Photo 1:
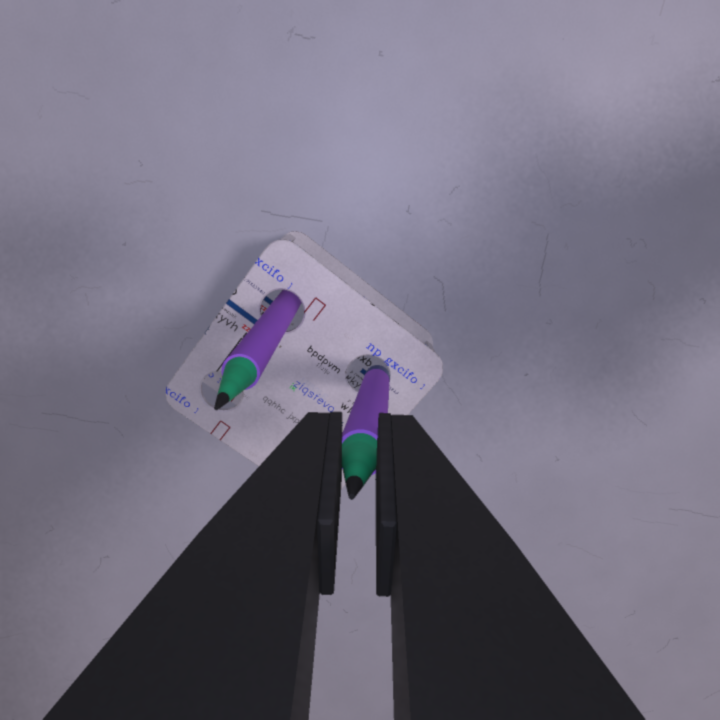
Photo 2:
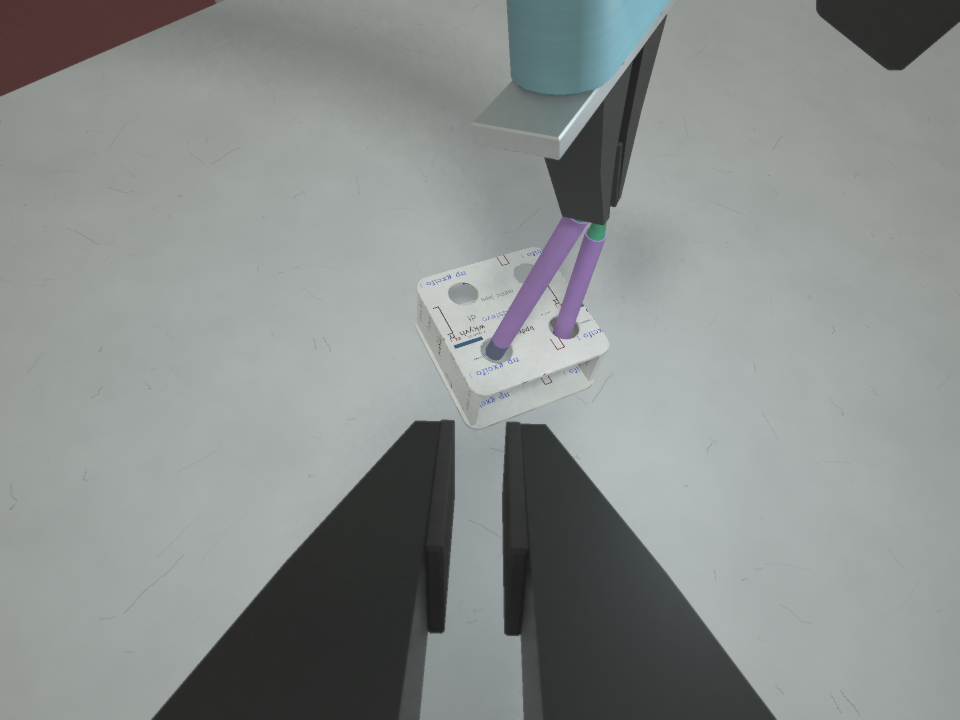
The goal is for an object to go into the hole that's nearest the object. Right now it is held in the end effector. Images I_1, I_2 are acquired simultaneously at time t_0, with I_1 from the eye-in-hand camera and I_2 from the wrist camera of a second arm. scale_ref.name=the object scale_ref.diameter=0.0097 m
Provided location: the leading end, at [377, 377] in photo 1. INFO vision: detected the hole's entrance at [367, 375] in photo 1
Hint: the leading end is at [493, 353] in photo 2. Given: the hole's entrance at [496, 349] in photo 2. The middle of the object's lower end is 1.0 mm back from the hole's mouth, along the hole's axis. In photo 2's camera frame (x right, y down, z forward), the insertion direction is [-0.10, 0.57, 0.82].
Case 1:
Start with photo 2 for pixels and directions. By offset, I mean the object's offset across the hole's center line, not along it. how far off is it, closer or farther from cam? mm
closer, 3.5 mm
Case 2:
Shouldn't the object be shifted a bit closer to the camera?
No
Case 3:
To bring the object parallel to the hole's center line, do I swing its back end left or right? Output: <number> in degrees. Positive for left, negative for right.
12
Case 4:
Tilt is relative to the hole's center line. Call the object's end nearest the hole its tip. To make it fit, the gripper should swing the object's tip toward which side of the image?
Right
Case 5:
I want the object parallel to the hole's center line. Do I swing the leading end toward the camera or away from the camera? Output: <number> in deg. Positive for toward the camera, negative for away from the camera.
0
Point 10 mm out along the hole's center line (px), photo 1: [367, 385]
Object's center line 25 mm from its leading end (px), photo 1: [375, 387]
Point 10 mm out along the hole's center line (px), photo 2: [499, 337]
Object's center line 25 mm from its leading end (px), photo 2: [510, 326]
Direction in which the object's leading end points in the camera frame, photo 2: [-0.30, 0.51, 0.81]
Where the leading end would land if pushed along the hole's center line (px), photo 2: [493, 354]
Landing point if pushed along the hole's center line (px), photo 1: [377, 376]
